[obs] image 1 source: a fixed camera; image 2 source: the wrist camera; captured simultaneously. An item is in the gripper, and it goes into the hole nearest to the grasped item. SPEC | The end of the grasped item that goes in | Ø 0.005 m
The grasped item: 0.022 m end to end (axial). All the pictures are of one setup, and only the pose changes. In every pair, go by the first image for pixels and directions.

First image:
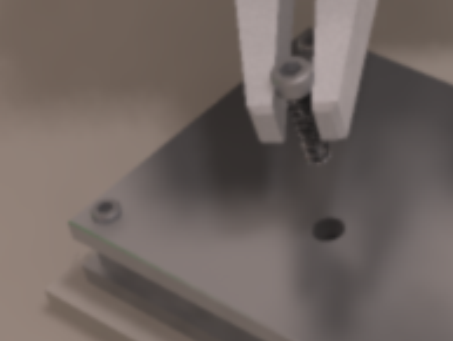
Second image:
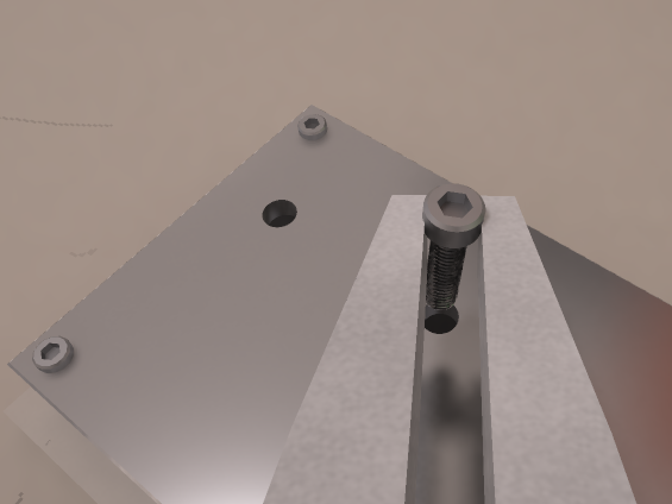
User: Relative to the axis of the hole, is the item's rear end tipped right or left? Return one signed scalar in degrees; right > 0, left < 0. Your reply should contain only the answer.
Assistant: -6
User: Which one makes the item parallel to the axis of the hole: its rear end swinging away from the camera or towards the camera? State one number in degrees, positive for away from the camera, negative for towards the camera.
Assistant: 1
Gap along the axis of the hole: 14.7 mm

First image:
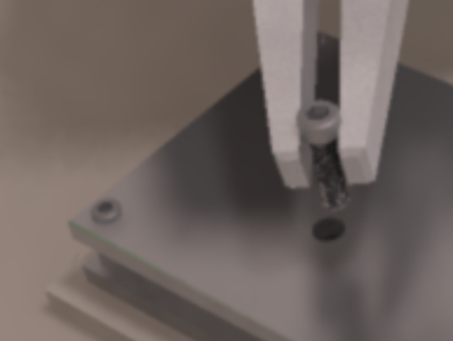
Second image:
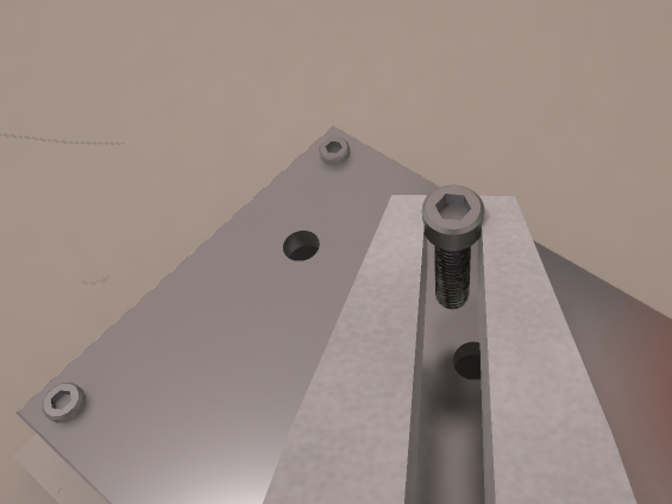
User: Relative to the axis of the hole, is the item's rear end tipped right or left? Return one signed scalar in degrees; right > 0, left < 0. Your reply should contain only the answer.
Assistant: -1
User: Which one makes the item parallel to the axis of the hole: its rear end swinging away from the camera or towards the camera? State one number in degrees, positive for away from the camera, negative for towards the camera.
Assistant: 1
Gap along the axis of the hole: 11.8 mm

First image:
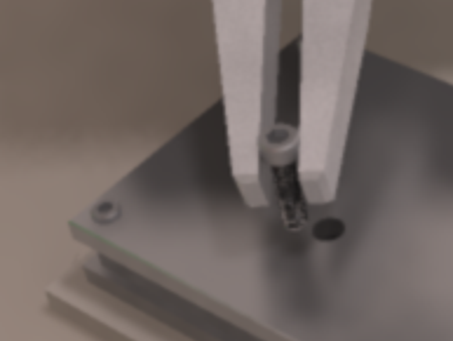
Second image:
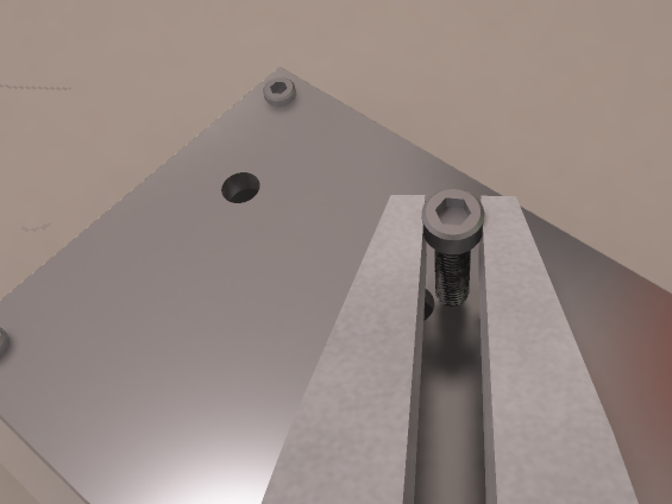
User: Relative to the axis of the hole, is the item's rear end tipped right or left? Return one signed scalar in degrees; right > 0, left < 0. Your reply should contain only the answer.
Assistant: 0
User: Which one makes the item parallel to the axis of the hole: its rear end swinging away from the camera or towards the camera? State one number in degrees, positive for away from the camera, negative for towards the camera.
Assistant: 0
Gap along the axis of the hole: 3.0 mm

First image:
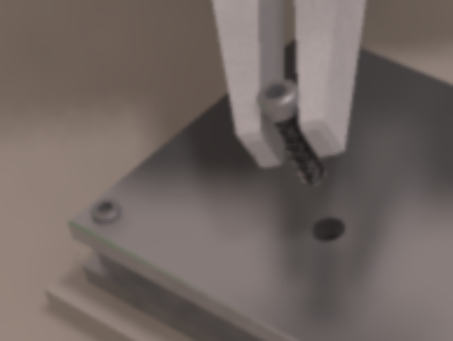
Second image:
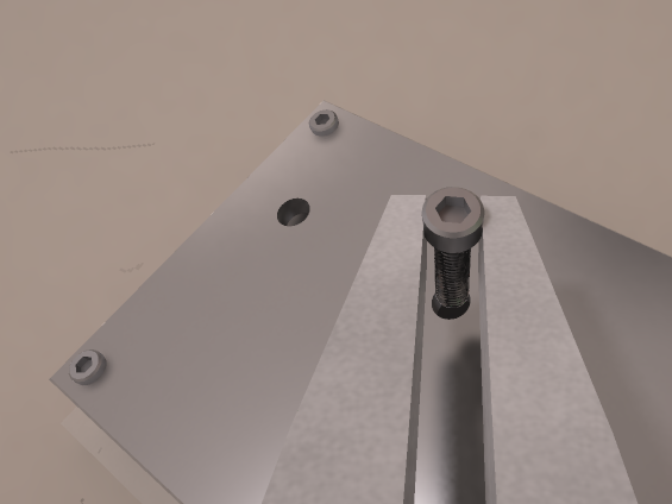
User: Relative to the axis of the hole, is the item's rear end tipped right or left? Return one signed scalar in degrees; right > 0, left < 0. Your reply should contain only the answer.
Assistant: -10
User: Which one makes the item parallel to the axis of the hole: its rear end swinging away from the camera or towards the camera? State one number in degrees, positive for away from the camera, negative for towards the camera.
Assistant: -3
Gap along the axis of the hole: 9.7 mm

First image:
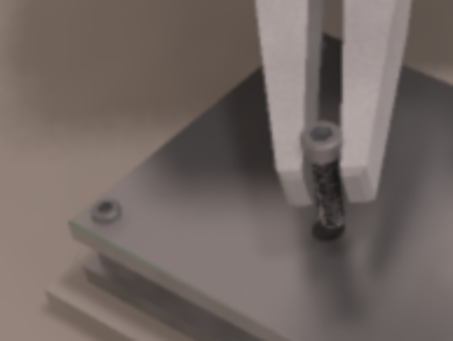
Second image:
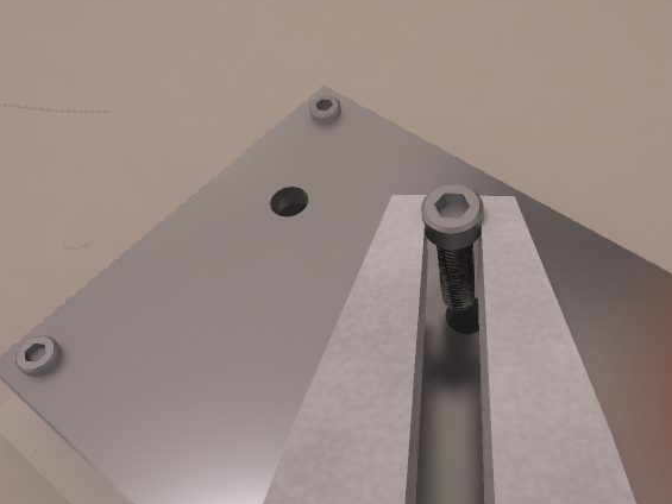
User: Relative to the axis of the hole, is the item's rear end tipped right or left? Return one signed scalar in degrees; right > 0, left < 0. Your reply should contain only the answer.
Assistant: 2
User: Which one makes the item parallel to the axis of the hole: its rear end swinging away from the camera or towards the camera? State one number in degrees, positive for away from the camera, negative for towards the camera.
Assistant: 1
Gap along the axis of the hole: 3.7 mm

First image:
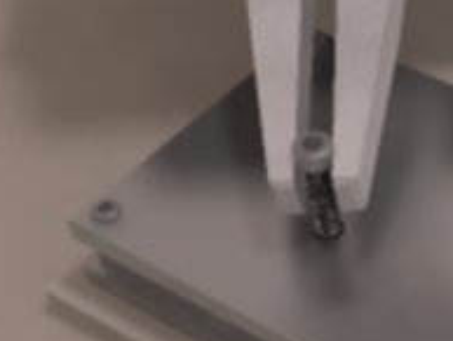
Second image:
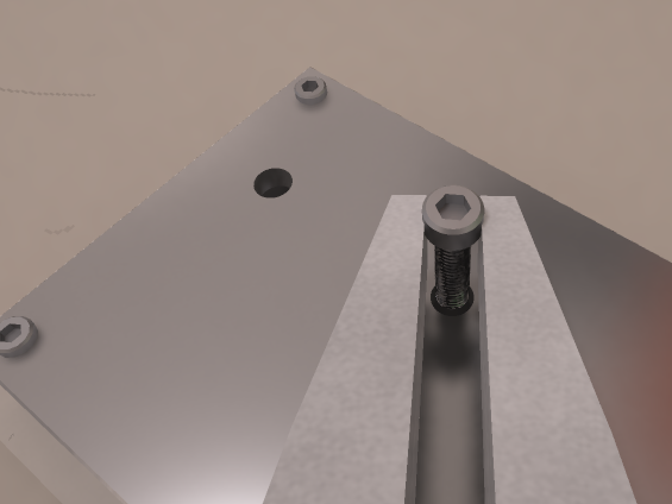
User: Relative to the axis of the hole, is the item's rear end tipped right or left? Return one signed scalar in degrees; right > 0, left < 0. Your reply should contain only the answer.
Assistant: 0
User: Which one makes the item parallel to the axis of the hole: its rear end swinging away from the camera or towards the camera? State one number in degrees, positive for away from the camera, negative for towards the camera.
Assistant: 0
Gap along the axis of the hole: 0.4 mm
